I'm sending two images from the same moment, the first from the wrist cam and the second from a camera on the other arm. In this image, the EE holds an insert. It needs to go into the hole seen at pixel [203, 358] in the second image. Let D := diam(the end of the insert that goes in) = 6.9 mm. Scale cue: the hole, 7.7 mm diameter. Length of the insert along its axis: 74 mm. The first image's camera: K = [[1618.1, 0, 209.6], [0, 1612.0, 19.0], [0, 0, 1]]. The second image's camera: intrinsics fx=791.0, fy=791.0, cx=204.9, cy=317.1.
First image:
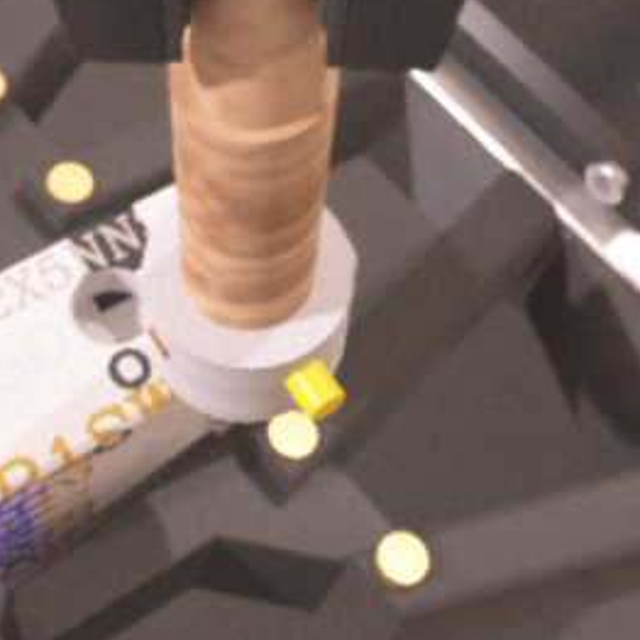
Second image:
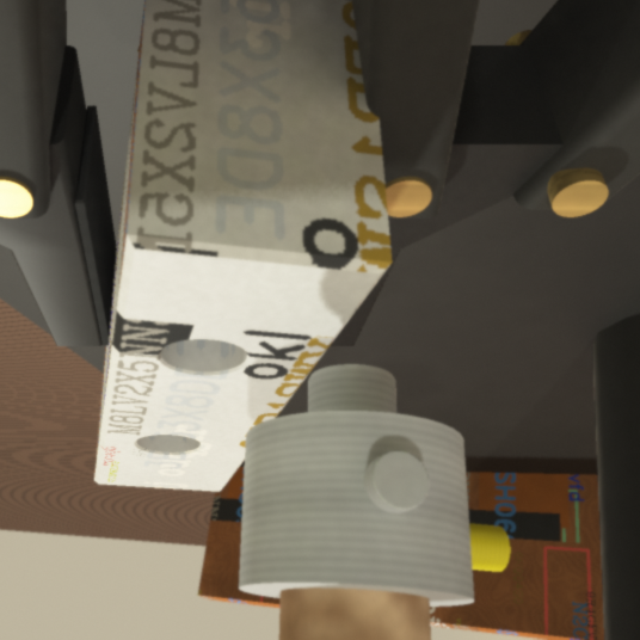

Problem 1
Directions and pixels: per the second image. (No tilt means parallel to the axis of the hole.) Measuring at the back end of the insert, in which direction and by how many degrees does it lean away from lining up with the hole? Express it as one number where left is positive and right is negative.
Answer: +2°
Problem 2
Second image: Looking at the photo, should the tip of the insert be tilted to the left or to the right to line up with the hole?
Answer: To the left.
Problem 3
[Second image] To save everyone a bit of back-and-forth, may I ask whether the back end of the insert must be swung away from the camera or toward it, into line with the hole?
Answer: Toward
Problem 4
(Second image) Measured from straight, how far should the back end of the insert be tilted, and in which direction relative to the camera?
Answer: 2°, toward the camera
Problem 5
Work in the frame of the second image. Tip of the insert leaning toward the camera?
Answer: Yes
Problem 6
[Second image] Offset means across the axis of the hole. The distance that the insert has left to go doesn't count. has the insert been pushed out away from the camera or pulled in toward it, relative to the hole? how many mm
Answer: pulled in toward the camera, 4.0 mm
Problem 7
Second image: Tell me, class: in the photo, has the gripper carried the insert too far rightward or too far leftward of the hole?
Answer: It has carried it too far rightward.
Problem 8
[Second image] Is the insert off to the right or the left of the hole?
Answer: It's off to the right.
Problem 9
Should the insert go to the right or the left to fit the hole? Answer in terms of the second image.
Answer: It should go to the left.
